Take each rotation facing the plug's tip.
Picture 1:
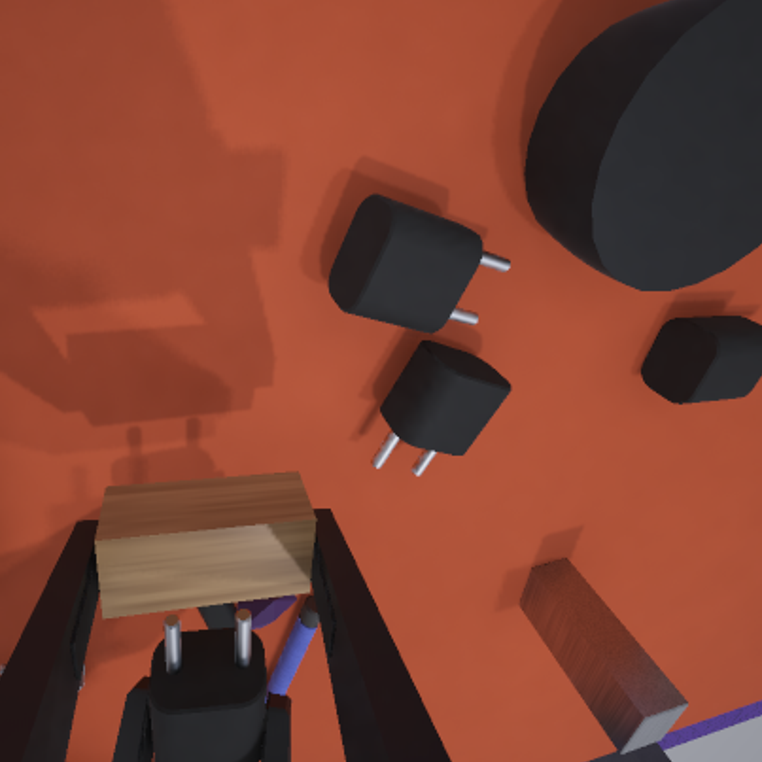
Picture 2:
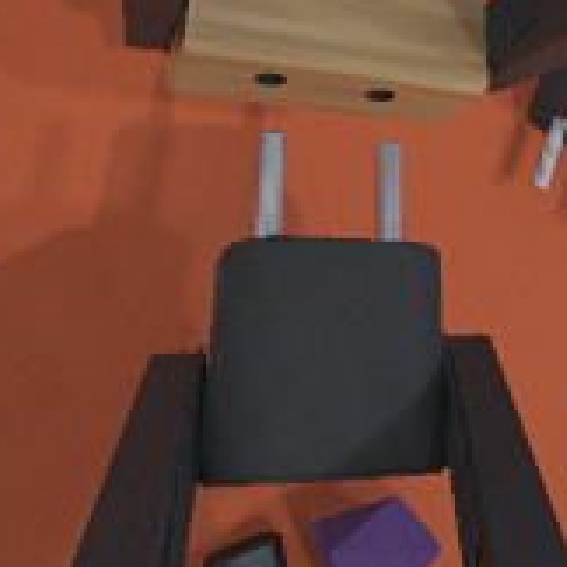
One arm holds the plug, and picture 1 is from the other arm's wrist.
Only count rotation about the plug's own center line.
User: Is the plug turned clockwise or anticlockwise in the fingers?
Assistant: Anticlockwise
